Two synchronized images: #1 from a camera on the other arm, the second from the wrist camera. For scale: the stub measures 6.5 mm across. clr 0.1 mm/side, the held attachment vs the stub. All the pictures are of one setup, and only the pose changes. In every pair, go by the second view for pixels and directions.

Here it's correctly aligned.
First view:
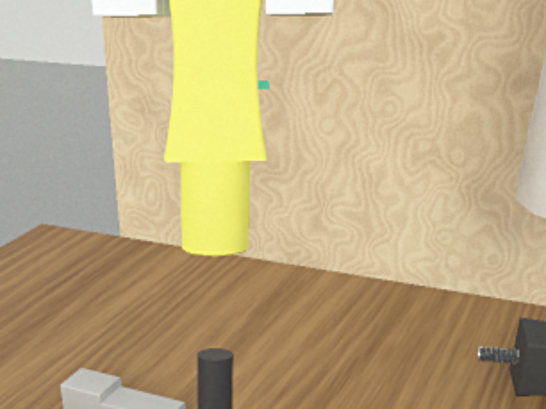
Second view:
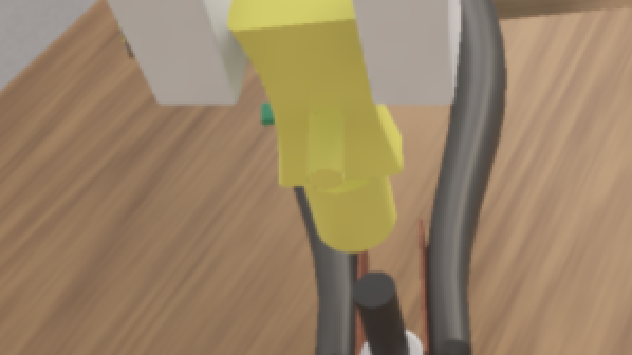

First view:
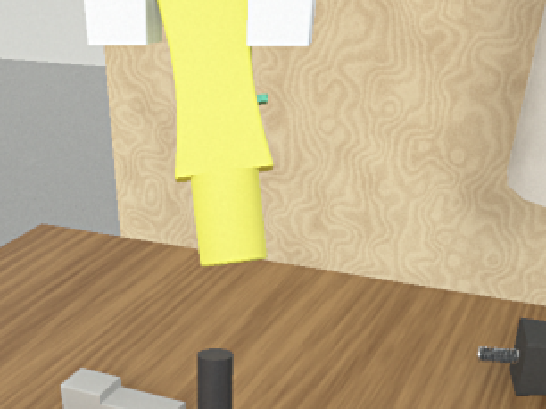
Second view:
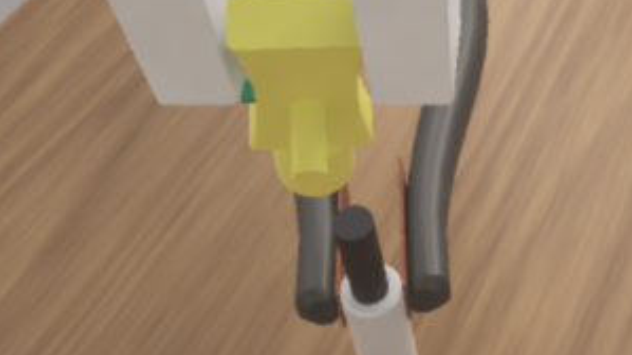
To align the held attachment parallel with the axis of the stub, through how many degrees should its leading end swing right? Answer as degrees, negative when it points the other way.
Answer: 4

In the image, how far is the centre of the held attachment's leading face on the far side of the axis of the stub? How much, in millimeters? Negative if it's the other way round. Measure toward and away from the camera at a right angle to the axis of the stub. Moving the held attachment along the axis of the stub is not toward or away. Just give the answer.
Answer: 1
